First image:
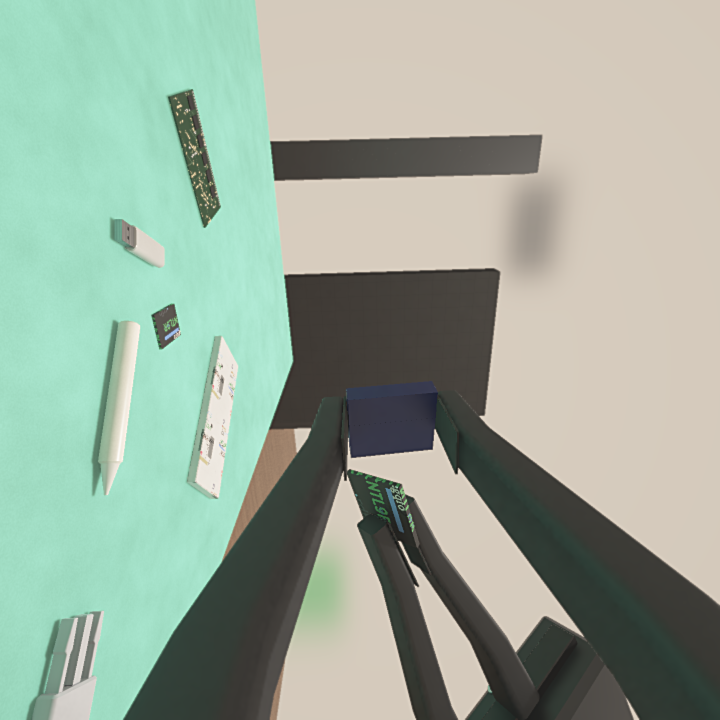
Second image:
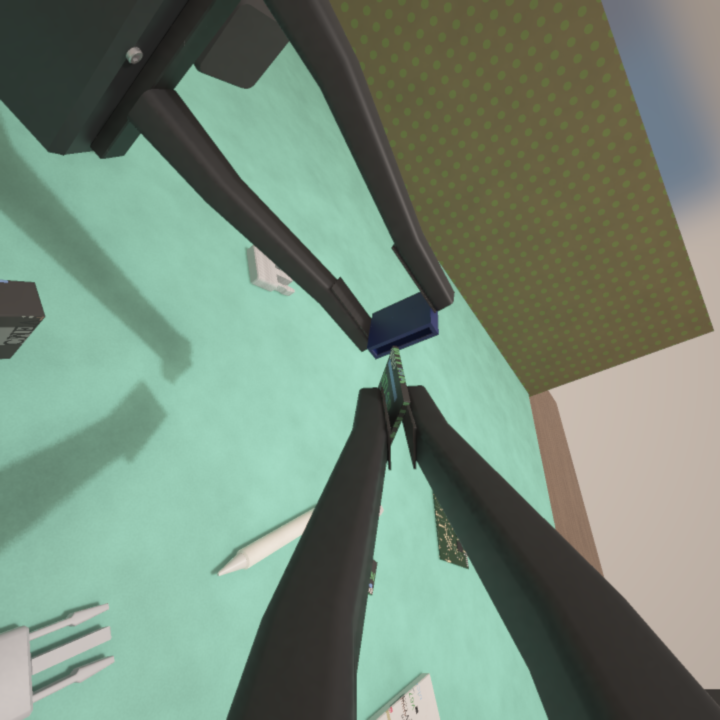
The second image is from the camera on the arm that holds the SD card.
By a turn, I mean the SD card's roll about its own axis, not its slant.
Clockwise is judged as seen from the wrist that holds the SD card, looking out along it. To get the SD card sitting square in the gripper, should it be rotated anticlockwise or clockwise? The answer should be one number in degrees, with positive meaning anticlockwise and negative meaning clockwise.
17.7
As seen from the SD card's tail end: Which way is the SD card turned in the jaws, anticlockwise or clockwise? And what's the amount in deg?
17.7° clockwise
